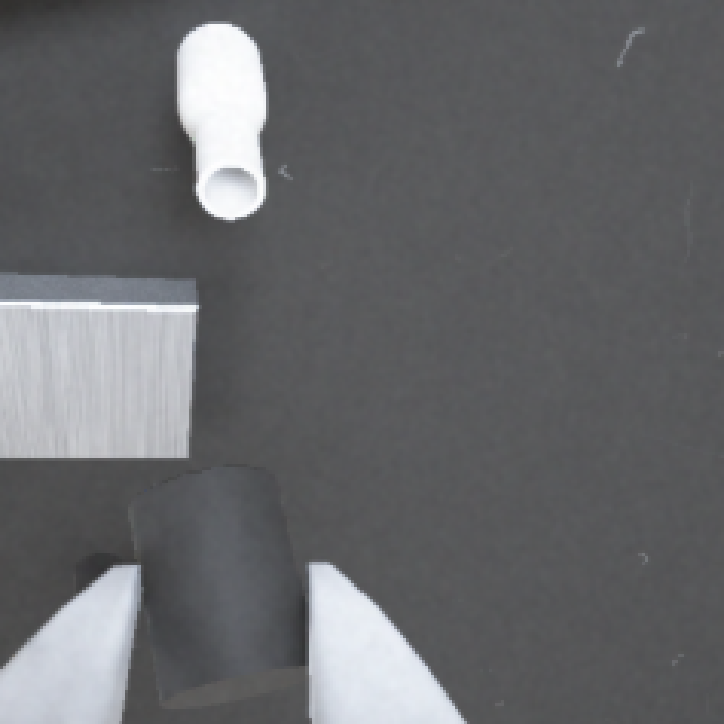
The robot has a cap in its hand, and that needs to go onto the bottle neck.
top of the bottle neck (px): [231, 190]
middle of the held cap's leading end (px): [204, 495]
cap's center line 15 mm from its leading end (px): [228, 616]
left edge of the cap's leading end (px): [129, 510]
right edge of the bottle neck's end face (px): [264, 188]
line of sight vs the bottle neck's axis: 32.5°
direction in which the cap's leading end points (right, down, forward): [-0.22, -0.90, 0.37]
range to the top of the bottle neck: 18.7 cm
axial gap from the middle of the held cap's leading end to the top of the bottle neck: 83.1 mm
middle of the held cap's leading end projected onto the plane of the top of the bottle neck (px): [187, 139]
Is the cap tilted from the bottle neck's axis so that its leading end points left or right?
left
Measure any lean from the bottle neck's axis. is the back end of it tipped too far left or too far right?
right
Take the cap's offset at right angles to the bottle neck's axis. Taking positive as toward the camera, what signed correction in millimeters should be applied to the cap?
-10.9 mm
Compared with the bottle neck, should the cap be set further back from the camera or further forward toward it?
Further back
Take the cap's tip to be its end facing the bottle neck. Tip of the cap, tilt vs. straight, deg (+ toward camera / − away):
20.8°
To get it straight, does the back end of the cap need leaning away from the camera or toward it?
Toward the camera
